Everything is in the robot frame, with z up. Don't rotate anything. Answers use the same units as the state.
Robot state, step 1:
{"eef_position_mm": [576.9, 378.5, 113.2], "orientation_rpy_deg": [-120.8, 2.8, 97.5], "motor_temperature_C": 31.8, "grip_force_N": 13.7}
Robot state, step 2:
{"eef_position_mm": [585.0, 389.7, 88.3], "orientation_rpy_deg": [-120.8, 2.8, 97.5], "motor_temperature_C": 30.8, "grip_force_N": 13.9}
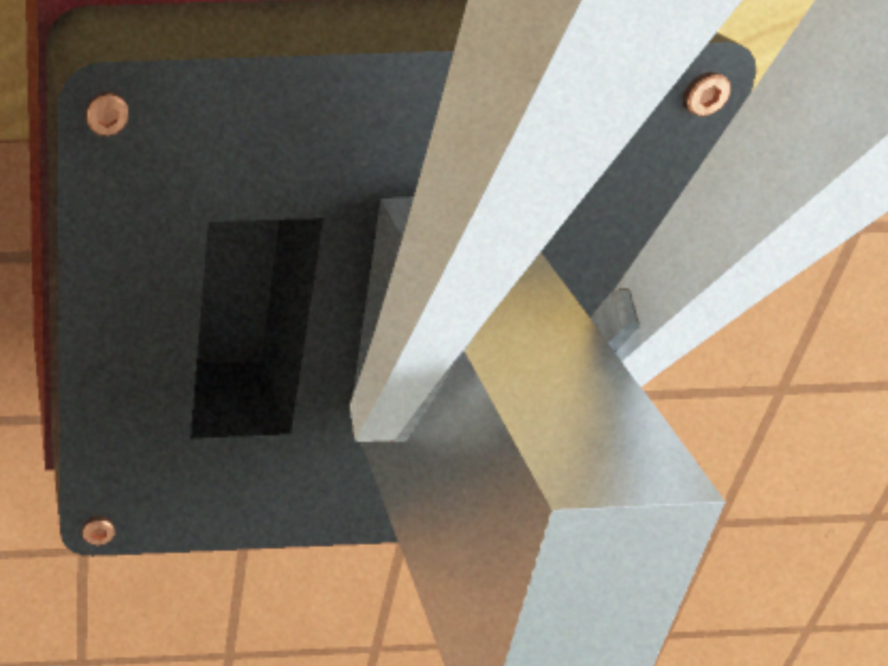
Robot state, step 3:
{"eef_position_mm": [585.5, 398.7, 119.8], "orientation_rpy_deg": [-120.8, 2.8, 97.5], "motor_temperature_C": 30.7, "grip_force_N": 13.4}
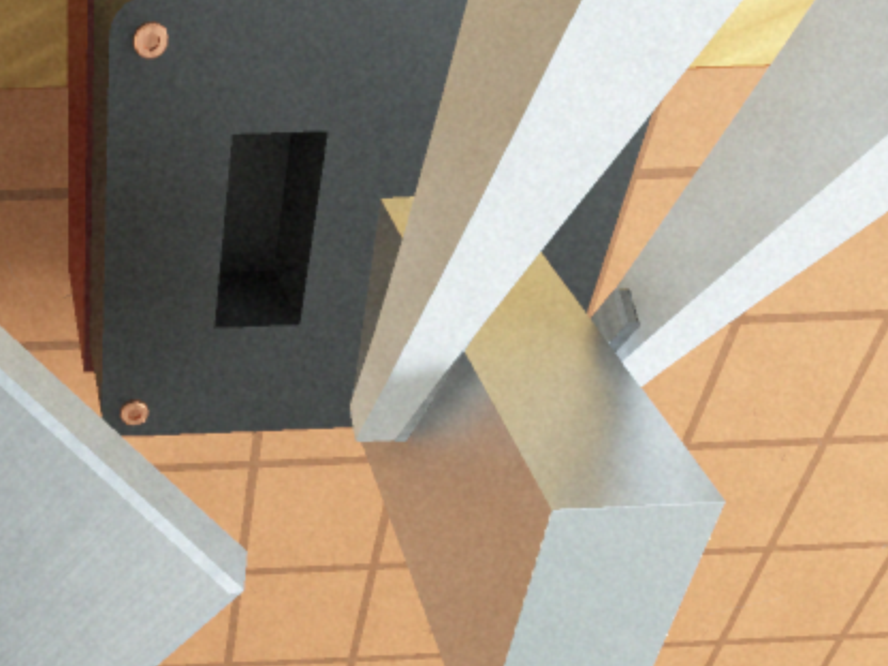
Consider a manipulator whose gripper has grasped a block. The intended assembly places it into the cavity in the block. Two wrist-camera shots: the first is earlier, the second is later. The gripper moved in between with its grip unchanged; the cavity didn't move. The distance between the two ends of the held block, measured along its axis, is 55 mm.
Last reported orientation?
[-120.8, 2.8, 97.5]
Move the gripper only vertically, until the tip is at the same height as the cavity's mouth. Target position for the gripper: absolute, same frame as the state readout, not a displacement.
[585.5, 398.7, 86.3]
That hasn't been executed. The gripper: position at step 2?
[585.0, 389.7, 88.3]
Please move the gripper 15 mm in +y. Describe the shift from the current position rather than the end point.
[0.0, 15.0, 0.0]
